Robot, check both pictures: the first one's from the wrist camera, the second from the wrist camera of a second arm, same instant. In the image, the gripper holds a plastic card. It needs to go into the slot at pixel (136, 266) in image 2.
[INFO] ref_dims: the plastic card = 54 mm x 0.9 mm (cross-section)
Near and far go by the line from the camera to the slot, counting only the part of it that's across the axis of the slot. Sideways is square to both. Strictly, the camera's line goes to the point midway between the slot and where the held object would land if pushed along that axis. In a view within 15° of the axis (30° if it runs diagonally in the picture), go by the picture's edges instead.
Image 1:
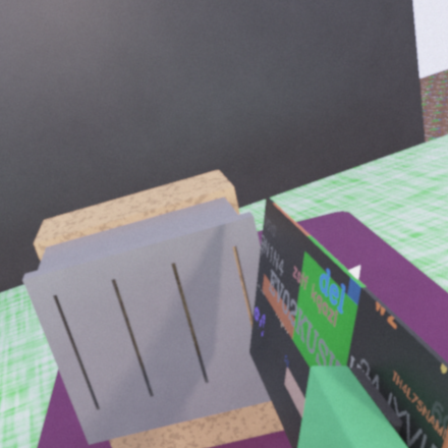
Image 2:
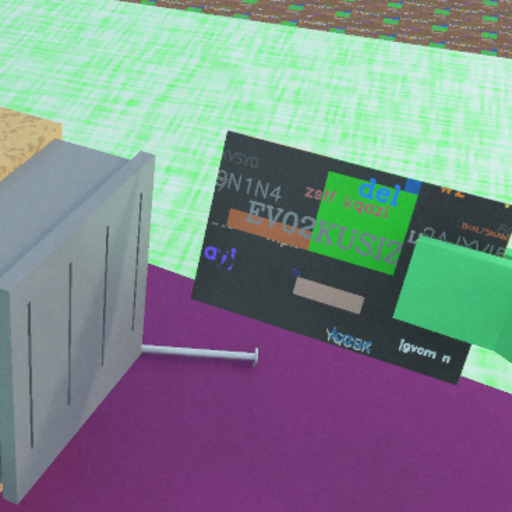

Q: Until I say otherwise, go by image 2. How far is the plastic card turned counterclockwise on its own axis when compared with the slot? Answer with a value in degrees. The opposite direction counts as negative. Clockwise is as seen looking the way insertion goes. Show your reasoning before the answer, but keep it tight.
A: Across its leading end, its midline runs from [191, 294] to [226, 134]
Matched to the slot, that would run from [200, 285] to [217, 141]
So it's rolled about 17° clockwise
So: -17
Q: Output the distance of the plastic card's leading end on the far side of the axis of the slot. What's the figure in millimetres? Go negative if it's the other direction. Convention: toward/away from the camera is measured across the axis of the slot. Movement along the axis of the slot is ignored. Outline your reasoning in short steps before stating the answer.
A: Image 2: leading end at [208, 217], slot at [136, 266]
Image 1: leading end at [258, 278], slot at [249, 310]
Let g be the gap along the axis, d the offset away from image 2's camera, and s the offset downward in image 2
s ≈ -21.4 mm
In image 2 it looks 16.6 mm out along the axis: 0.94 g + 0.34 d + 0.01 s = 16.6
In image 1 it looks 7.0 mm across the axis (right is positive): 0.69 d - 0.72 s = 7.0
Solving: g = 22.3 mm, d = -12.2 mm
So: -12.2
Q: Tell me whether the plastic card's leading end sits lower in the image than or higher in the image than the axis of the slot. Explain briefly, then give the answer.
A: Leading end at [208, 217], slot at [136, 266]
Gap along the axis ≈ 22.5 mm
Pushed straight in, it lands at [143, 198]
Its miss has a component of 66.9 px up in the image
Scale that way ≈ 3.12 px/mm
Offset = 66.9 / 3.12 = 21.4 mm
So: higher
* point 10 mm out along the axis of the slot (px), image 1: [256, 324]
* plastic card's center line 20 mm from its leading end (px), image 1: [278, 310]
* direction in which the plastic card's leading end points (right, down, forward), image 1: [0.00, -0.33, 0.94]
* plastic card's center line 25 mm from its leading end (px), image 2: [284, 239]
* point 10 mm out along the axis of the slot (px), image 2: [163, 274]
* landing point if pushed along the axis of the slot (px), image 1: [240, 251]
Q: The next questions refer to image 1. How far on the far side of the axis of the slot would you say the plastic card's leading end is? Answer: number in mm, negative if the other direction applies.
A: -23.4
